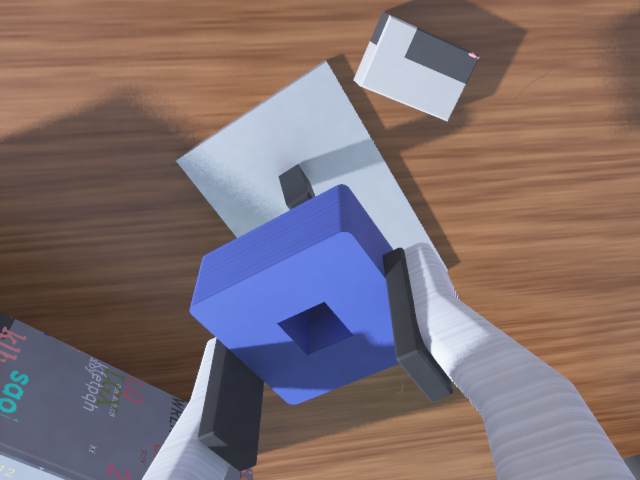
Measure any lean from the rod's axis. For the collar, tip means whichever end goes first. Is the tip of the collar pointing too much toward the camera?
Yes

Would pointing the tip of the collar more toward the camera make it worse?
Yes

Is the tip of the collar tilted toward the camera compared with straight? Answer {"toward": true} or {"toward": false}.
{"toward": true}

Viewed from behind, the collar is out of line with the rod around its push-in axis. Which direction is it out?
Counterclockwise

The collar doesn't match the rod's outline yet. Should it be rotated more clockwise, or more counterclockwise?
It should be rotated more clockwise.

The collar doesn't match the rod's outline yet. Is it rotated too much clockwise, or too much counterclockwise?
It's rotated too much counterclockwise.

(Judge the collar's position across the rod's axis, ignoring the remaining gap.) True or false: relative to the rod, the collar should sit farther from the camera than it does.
False

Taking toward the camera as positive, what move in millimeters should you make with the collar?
0.9 mm

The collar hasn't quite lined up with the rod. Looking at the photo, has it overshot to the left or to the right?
It has overshot to the left.

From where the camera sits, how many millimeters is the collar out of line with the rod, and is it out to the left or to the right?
2.7 mm, to the left

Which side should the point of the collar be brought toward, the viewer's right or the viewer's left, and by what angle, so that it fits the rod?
The viewer's left, 11°
